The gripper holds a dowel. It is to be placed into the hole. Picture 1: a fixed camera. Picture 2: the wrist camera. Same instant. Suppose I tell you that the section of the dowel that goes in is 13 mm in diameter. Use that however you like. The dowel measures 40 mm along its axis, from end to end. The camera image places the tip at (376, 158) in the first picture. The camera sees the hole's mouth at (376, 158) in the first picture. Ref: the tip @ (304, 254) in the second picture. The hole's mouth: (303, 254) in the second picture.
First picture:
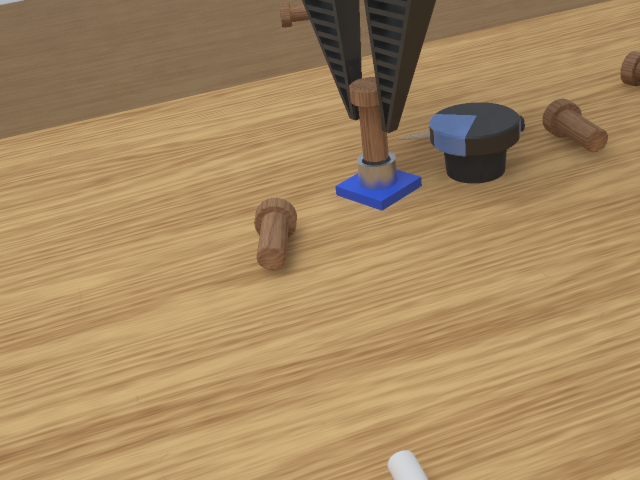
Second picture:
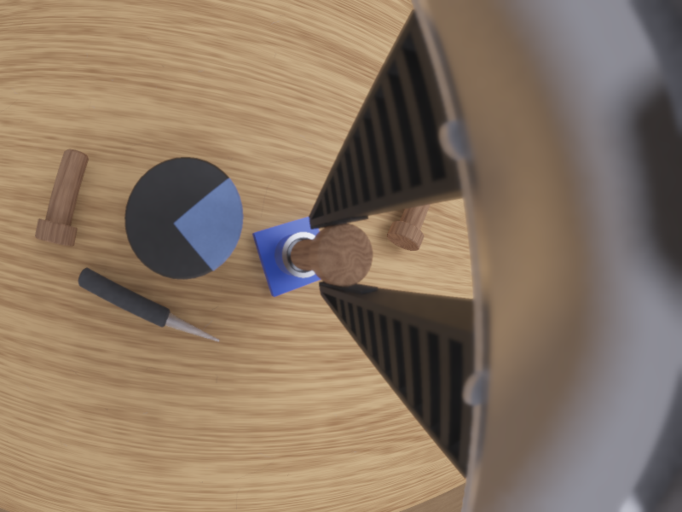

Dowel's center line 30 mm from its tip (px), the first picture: (371, 103)
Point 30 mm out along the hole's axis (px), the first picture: (371, 103)
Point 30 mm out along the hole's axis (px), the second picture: (333, 255)
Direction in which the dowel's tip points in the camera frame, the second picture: [-0.43, 0.00, 0.90]
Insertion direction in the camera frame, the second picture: [-0.43, 0.00, 0.90]
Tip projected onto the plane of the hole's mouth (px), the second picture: (303, 254)
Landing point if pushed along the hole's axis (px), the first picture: (376, 158)
